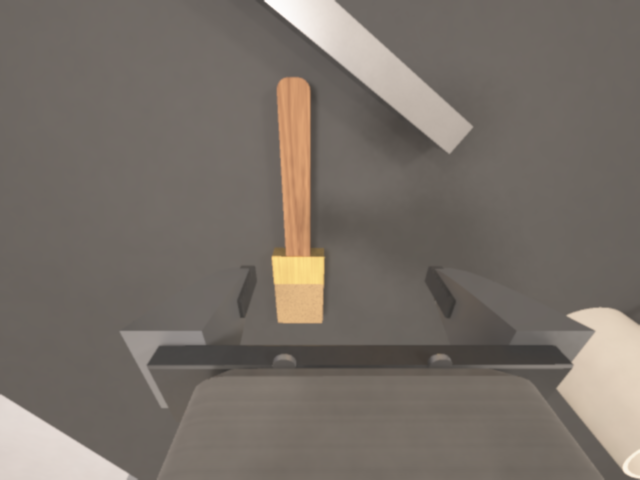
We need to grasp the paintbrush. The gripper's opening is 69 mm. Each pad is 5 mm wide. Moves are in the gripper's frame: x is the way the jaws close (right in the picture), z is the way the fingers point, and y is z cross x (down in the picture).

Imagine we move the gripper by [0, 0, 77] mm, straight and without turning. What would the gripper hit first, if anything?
Nothing
